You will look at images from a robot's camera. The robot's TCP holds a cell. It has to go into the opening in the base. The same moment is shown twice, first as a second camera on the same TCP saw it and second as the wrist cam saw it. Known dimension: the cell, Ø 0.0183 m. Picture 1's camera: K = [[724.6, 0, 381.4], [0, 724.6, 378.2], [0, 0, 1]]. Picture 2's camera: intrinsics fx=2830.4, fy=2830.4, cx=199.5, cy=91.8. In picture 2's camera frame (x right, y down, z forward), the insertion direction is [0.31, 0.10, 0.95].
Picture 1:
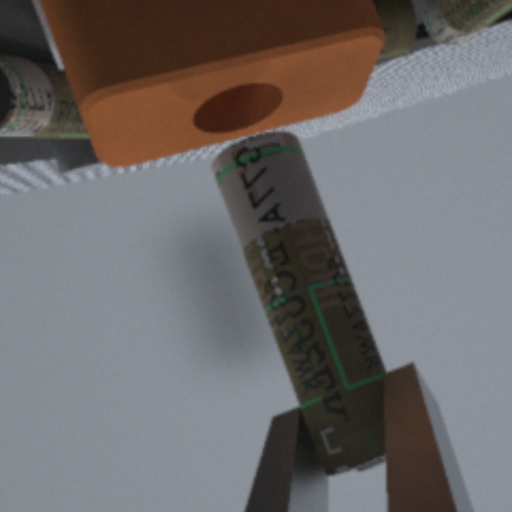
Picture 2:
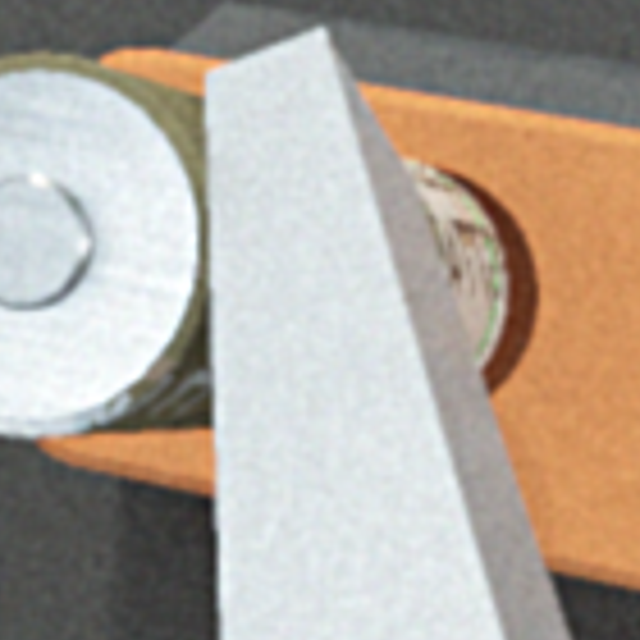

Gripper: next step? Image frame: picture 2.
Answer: It's lined up and straight, so guide it straight in.
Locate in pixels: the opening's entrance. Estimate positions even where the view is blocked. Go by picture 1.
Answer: (238, 109)
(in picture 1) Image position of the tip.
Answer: (255, 153)
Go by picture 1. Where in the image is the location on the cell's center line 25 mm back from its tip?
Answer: (299, 270)
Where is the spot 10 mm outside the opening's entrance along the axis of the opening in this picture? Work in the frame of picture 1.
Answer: (255, 155)
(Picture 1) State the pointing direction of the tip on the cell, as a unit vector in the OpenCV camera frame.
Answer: [-0.35, -0.94, 0.03]
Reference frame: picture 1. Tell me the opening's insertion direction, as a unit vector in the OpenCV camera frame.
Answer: [-0.35, -0.94, 0.04]
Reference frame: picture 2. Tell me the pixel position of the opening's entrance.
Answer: (411, 294)
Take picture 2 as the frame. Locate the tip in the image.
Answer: (377, 289)
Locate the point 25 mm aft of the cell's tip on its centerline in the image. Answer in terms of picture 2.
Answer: (274, 275)
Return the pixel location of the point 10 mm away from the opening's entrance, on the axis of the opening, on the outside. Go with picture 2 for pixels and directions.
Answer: (376, 289)
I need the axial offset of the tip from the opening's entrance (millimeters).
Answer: 9.5
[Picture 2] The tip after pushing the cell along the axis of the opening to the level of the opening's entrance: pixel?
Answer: (410, 293)
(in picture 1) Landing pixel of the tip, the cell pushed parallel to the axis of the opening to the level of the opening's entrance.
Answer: (238, 109)
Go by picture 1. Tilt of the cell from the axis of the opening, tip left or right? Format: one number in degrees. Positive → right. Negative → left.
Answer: 0
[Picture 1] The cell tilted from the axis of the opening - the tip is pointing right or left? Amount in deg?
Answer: 0 deg
